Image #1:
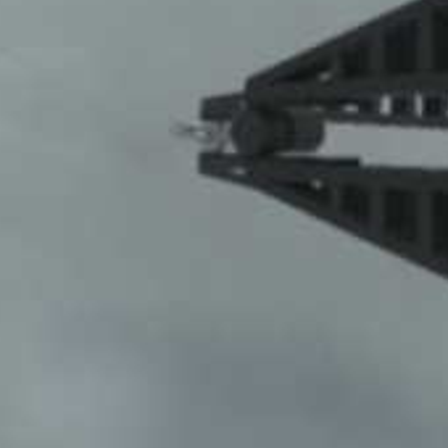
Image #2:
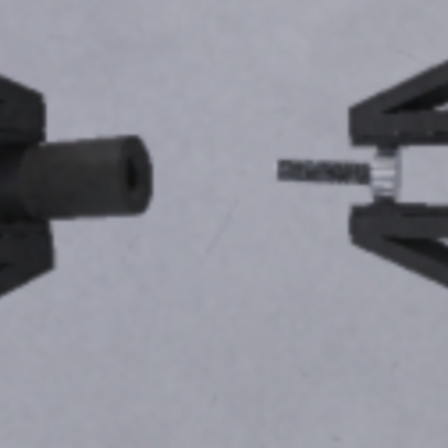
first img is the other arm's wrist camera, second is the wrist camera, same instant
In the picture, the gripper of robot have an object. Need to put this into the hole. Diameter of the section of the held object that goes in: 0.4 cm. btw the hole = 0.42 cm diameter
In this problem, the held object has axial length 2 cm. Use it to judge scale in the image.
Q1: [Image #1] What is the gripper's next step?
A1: Tilt the object's rear end 7° toward the top of the picture and 4° to the near side, pivoting on its tip. Move the object 0.6 mm toward the bottom of the picture and 47.4 mm to the near side. Then slide it straight in.
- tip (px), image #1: (173, 129)
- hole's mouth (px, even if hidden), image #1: (307, 131)
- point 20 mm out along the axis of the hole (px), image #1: (353, 131)
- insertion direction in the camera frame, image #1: [-0.61, 0.00, -0.79]
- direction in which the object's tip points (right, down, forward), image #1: [-0.55, -0.12, -0.83]
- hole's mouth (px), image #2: (136, 175)
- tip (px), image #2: (278, 169)
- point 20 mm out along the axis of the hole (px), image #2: (285, 163)
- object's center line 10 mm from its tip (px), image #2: (337, 172)
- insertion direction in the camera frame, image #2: [-0.97, 0.08, 0.22]
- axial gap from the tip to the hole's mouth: 3.0 mm
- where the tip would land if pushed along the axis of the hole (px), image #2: (261, 170)
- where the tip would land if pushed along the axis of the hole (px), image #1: (166, 129)
